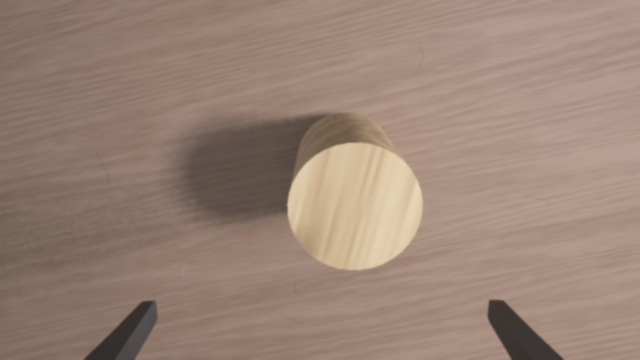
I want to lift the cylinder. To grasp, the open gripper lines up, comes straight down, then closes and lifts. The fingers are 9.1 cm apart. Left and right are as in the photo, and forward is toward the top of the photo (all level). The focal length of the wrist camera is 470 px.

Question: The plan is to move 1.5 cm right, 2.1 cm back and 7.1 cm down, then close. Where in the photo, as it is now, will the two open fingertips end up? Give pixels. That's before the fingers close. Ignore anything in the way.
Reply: (250, 262) and (461, 261)

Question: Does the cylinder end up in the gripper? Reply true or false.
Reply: false
